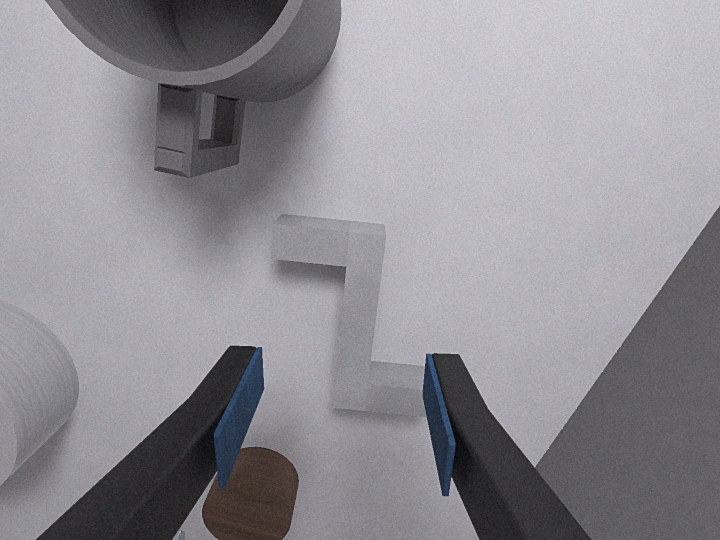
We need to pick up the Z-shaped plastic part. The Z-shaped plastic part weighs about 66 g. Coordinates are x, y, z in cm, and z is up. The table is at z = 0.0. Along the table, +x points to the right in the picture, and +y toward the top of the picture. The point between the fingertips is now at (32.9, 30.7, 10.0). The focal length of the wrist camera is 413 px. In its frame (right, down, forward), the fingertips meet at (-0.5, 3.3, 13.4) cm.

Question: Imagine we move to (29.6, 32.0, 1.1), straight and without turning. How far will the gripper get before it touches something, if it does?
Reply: About 8.2 cm

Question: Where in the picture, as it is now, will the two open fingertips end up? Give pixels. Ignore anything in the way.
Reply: (239, 251) and (339, 255)
